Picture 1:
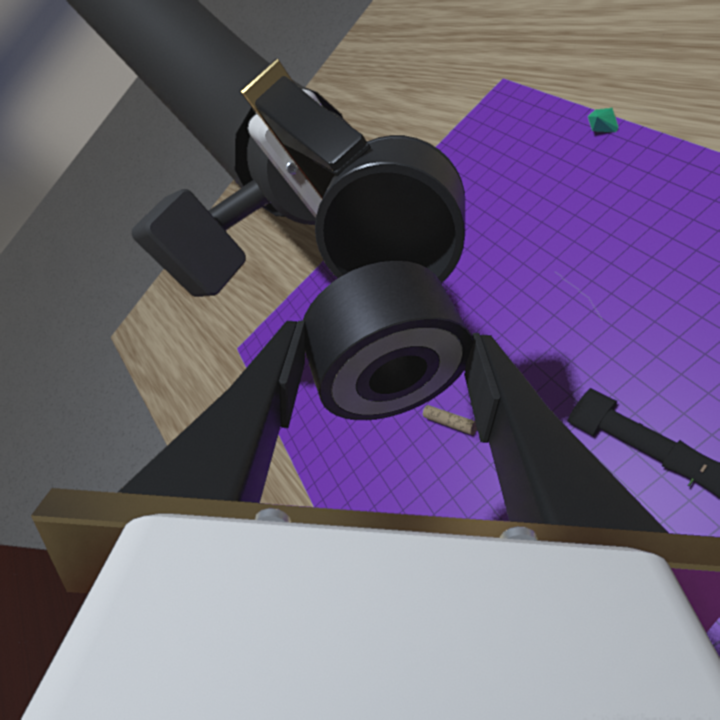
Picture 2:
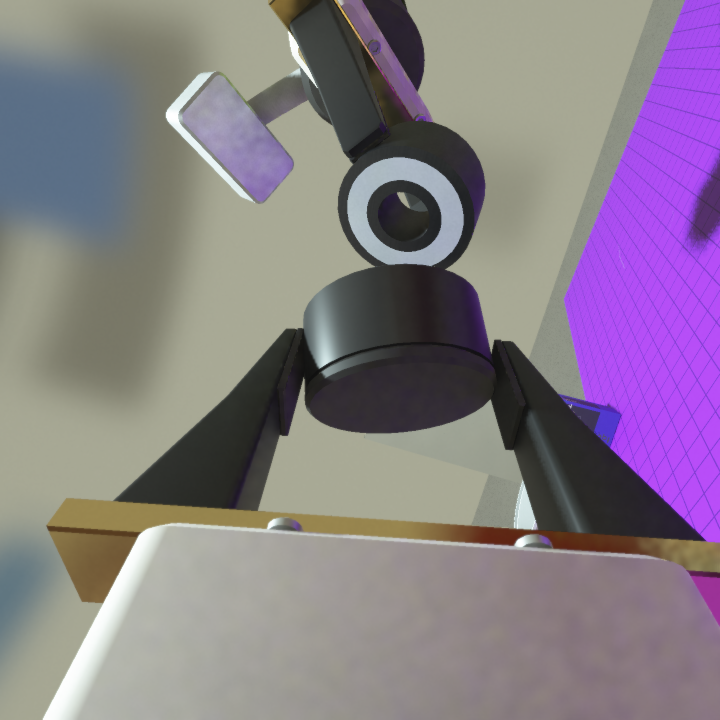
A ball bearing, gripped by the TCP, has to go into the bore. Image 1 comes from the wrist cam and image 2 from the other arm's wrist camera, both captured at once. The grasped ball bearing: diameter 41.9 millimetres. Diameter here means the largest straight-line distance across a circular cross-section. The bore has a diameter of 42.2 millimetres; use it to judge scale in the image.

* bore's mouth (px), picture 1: [388, 238]
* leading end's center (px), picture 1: [373, 319]
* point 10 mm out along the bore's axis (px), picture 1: [384, 254]
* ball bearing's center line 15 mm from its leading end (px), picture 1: [391, 360]
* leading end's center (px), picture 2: [403, 217]
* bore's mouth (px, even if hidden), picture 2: [390, 318]
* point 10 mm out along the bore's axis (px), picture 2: [387, 288]
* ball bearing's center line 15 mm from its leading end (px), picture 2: [415, 195]
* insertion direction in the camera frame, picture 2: [0.07, 0.89, -0.45]
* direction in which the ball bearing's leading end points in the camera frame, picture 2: [-0.33, 0.67, -0.66]
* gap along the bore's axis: 32.1 mm
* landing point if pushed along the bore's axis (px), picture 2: [417, 308]
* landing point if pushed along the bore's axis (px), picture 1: [388, 260]

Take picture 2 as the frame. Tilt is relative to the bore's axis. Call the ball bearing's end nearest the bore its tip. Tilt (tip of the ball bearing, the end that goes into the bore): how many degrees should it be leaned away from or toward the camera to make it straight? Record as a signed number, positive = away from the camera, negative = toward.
21°

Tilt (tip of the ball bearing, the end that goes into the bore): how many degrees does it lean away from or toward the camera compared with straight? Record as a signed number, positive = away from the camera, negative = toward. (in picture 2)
-21°

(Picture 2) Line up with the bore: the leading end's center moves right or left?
left

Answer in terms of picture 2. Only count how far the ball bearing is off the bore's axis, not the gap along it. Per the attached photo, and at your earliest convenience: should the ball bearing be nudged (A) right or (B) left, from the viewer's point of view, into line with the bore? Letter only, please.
B

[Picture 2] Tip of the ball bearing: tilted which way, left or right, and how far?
20° to the left

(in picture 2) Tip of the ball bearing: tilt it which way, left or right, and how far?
20° to the right

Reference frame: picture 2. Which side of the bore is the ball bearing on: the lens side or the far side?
the lens side

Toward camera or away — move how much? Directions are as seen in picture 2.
2.9 mm away from the camera.
